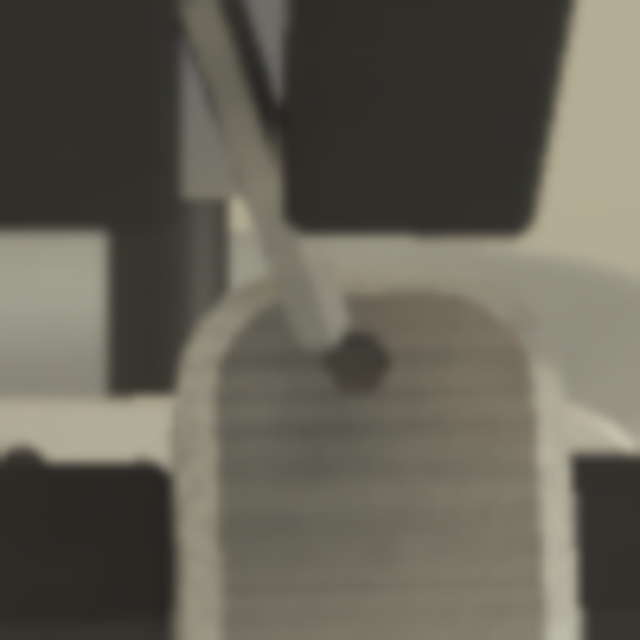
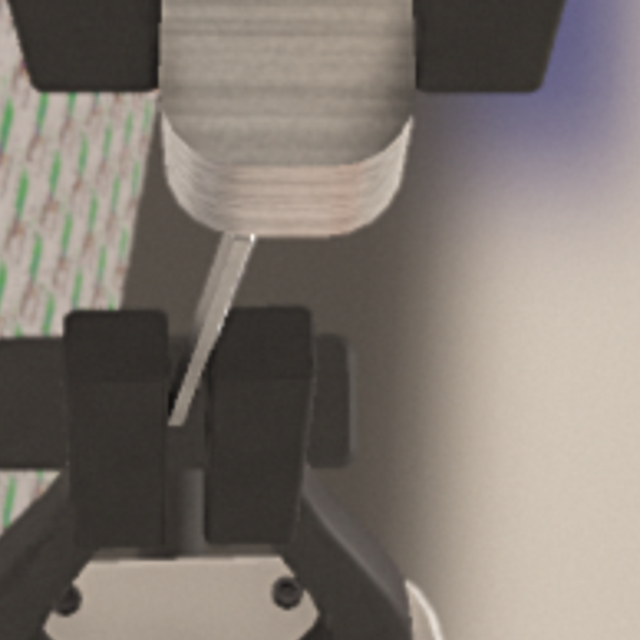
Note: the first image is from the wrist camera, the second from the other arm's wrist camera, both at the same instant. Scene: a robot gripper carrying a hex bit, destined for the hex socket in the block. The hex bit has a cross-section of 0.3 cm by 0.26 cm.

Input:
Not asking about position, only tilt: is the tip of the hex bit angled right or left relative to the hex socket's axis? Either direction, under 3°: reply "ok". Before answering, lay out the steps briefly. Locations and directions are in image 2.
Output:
Tip at (242, 227)
30 mm back along its center line: (189, 373)
If it were straight, that would be at (242, 335)
The difference has a component of 51.2 px left
At about 9.48 px/mm, that's 51.2 / 9.48 = 5.4 mm
Its back end leans asin(5.4 / 30) = 10° that way, so its tip points right
=> Right

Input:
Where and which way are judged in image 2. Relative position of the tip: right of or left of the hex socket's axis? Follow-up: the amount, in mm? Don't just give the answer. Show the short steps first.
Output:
Tip at (242, 227), hex socket at (273, 184)
Gap along the axis ≈ 9.9 mm
Pushed straight in, it lands at (242, 184)
Its miss has a component of 30.8 px left
Scale that way ≈ 11.54 px/mm
Offset = 30.8 / 11.54 = 2.7 mm
=> Left, 2.7 mm

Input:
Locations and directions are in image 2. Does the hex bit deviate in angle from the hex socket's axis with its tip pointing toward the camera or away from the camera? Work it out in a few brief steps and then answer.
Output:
Tip at (242, 227)
30 mm back along its center line: (189, 373)
If it were straight, that would be at (242, 335)
The difference has a component of 41.9 px toward the camera
At about 9.14 px/mm, that's 41.9 / 9.14 = 4.6 mm
Its back end leans asin(4.6 / 30) = 9° that way, so its tip points away from the camera
=> Away

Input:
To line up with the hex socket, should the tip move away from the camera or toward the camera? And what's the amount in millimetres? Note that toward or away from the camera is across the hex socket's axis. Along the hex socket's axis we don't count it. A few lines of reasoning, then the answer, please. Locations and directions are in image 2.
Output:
Tip at (242, 227), hex socket at (273, 184)
Gap along the axis ≈ 9.9 mm
Pushed straight in, it lands at (242, 184)
Its miss has a component of 1.0 px toward the camera
Scale that way ≈ 10.6 px/mm
Offset = 1.0 / 10.6 = 0.1 mm
=> Away, 0.1 mm

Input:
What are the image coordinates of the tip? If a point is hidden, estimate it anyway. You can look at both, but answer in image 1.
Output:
(319, 323)

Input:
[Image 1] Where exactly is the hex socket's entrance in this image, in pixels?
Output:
(357, 362)

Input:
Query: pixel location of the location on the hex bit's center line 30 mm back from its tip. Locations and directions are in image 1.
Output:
(234, 76)

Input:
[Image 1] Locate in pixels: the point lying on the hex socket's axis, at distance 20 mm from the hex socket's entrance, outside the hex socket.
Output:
(392, 279)

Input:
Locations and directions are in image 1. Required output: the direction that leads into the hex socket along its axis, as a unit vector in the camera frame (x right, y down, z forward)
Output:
[-0.04, 0.26, 0.96]

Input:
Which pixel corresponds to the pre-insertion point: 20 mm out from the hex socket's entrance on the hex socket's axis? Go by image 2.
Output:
(269, 267)

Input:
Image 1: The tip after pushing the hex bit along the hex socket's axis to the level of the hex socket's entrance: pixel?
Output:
(305, 361)

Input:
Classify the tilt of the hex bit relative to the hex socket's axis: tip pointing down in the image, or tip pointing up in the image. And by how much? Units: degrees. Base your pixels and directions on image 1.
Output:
Down, 8°

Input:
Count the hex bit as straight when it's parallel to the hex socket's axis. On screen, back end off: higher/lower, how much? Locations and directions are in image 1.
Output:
Higher, 8°
